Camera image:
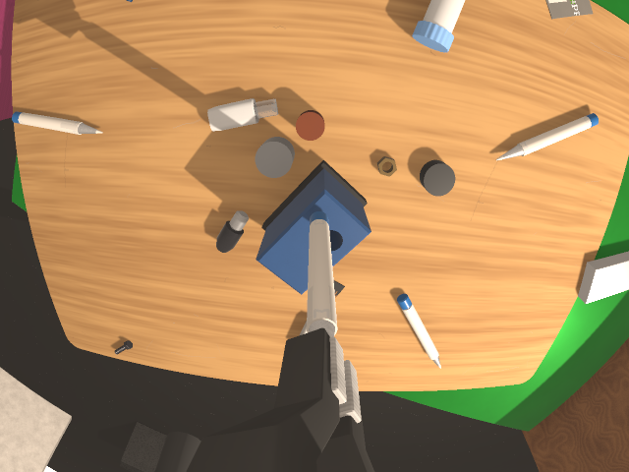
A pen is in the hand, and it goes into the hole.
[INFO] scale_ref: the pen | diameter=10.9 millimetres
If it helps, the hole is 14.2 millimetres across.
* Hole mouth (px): [331, 240]
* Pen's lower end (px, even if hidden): [319, 219]
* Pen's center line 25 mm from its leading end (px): [319, 239]
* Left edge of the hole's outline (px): [319, 241]
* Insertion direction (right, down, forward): [0.01, -0.43, 0.90]
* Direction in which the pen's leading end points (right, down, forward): [0.00, -0.47, 0.88]
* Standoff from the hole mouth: 2 mm
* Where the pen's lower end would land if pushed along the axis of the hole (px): [319, 217]

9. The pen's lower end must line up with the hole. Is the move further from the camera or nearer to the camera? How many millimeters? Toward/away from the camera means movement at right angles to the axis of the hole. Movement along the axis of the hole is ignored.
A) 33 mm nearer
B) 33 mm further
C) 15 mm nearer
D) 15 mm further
D

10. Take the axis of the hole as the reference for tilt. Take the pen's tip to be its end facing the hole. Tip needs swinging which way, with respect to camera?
Away from the camera.

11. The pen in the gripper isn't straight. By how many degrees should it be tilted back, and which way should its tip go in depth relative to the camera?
2°, tip away from the camera

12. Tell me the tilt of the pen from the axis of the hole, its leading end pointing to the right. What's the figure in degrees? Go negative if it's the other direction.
-1
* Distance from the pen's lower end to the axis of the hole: 17 mm
